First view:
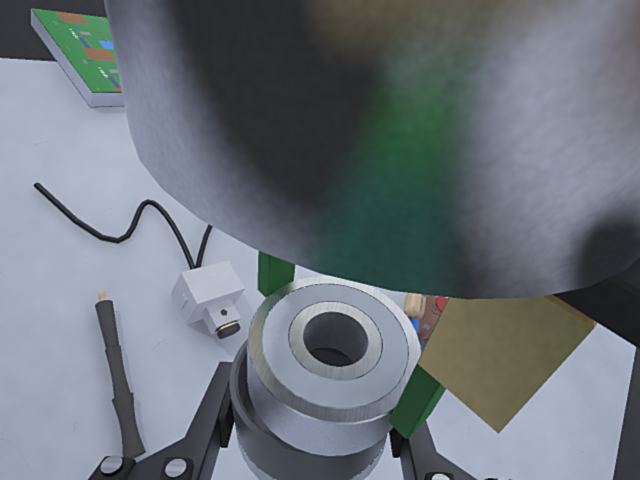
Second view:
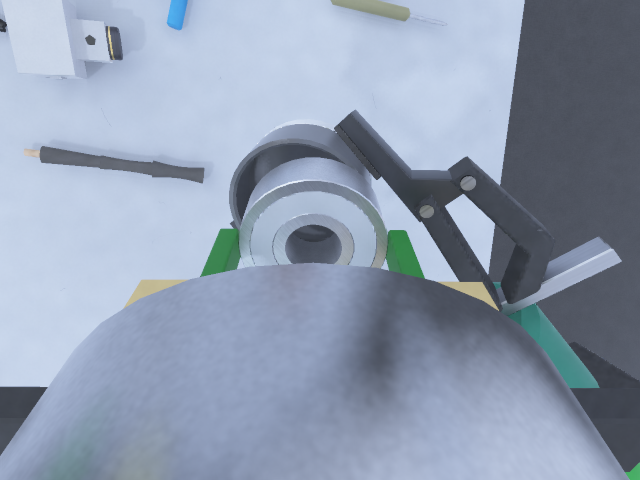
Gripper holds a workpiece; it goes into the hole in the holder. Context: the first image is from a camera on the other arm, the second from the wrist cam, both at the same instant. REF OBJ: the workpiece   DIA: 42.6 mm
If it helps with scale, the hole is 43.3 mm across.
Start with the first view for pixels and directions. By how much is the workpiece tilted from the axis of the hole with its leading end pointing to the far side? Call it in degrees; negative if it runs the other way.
6
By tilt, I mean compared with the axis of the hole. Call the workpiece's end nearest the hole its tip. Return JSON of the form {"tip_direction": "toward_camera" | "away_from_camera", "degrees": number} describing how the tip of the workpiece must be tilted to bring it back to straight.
{"tip_direction": "toward_camera", "degrees": 6}
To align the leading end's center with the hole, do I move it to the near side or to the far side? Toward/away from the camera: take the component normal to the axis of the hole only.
Far side
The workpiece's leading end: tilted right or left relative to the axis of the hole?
Left
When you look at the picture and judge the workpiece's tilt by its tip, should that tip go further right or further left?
The tip should go further right.
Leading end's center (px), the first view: (327, 372)
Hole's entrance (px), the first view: (313, 370)
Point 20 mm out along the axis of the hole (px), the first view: (315, 320)
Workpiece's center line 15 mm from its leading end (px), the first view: (335, 339)
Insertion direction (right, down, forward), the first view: [-0.03, 0.83, 0.55]
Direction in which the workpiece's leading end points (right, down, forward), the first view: [-0.12, 0.76, 0.64]
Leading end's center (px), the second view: (313, 221)
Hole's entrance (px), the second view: (298, 209)
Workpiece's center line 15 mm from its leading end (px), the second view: (313, 247)
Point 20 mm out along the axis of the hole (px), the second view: (285, 241)
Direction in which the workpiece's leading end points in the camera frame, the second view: [-0.01, -0.55, 0.84]
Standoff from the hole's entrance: 6 mm
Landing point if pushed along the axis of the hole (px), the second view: (316, 213)
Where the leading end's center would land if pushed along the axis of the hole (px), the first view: (326, 385)
